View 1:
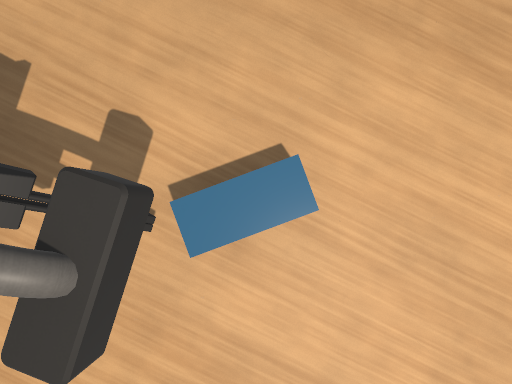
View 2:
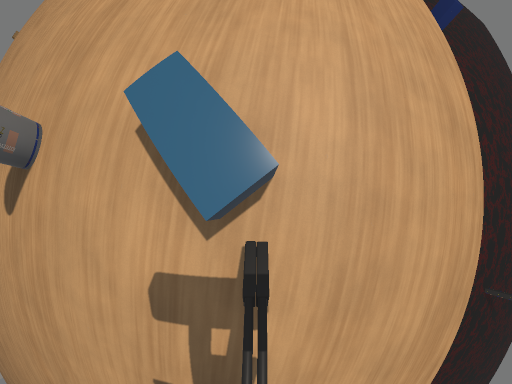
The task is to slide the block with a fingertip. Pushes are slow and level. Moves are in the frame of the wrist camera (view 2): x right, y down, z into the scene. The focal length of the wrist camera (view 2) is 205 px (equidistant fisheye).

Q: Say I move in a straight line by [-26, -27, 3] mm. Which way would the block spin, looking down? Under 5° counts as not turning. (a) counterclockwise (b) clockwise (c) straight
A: b

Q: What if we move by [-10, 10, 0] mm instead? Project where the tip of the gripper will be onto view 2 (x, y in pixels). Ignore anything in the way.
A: [237, 265]

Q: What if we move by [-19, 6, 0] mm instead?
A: [221, 258]

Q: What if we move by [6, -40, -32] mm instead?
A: [271, 168]
